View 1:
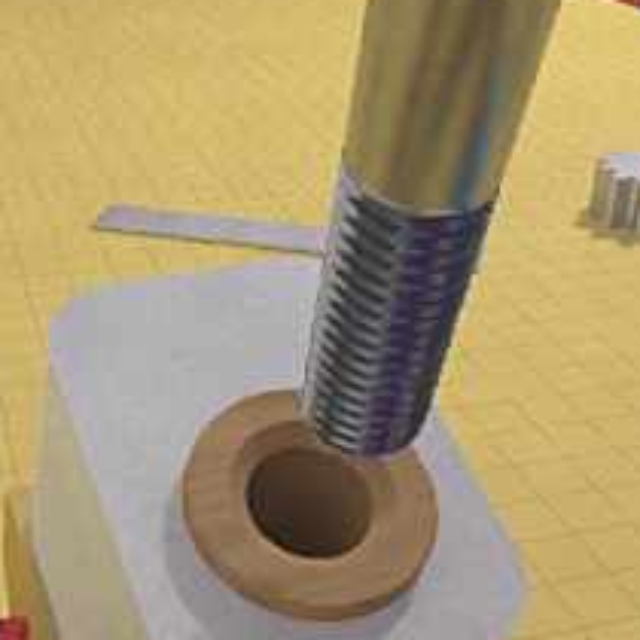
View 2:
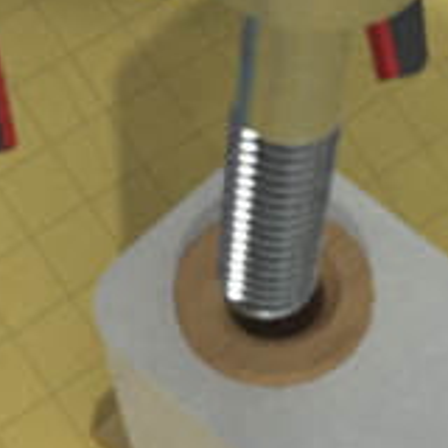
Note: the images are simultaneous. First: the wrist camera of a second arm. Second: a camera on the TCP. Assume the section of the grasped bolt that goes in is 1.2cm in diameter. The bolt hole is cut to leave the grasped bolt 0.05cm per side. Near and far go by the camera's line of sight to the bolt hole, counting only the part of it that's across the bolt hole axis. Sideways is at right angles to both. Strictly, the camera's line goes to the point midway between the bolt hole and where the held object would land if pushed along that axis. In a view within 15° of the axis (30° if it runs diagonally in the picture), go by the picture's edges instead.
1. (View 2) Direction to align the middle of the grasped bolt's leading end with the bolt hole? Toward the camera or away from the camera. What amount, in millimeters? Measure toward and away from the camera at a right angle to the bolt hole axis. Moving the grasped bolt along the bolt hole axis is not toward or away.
Away, 4.0 mm

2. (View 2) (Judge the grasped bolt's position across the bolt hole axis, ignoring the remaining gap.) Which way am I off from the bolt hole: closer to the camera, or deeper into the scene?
Closer to the camera.

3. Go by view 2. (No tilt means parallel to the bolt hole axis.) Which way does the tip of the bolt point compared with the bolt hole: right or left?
Left

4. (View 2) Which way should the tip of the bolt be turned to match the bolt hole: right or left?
Right

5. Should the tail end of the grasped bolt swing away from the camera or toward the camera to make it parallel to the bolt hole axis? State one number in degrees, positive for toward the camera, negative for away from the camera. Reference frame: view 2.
5
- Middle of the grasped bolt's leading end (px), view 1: (361, 410)
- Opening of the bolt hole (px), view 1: (314, 490)
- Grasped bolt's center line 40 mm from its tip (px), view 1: (446, 64)
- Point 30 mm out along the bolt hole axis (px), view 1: (403, 285)
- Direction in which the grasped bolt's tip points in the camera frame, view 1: [-0.07, 0.57, 0.82]
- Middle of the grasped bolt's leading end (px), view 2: (265, 278)
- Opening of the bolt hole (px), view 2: (274, 287)
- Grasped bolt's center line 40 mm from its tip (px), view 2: (295, 47)
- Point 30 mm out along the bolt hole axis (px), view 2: (267, 152)
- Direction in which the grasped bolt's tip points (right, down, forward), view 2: [-0.10, 0.49, 0.86]
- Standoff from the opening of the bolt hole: 9.4 mm
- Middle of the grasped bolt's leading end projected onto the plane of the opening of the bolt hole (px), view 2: (267, 316)
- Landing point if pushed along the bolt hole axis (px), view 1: (337, 465)
